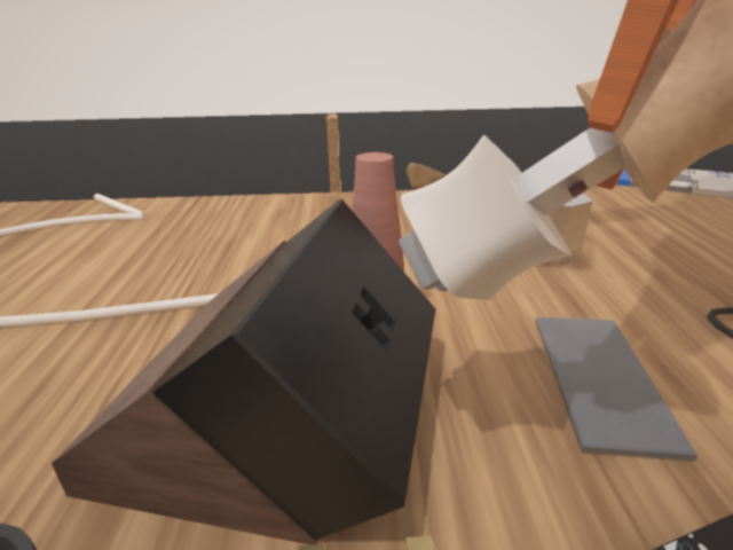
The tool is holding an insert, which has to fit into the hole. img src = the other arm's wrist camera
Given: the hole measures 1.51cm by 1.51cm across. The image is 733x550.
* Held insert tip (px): (421, 267)
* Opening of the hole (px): (375, 317)
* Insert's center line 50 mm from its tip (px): (606, 150)
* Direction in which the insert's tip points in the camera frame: [-0.75, 0.50, 0.44]
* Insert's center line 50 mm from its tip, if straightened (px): (605, 148)
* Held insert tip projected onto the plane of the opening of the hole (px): (362, 305)

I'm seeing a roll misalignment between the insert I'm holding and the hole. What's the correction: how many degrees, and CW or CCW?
37° CCW

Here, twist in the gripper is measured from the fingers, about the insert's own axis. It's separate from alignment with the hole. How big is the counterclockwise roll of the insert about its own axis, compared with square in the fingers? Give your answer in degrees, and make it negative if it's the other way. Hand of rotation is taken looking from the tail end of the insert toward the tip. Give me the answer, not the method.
-1

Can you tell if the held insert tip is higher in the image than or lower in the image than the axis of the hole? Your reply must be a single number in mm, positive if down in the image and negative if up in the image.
-4.8

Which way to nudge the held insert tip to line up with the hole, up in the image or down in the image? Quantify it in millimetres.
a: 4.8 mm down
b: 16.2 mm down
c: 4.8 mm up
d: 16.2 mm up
a

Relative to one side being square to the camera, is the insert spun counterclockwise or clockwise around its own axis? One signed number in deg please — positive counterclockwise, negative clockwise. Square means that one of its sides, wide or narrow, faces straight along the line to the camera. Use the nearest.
-18

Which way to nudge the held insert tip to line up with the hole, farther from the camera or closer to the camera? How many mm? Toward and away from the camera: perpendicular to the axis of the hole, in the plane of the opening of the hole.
Farther, 2.5 mm

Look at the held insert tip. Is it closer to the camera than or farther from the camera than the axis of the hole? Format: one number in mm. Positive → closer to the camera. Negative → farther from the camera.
2.5
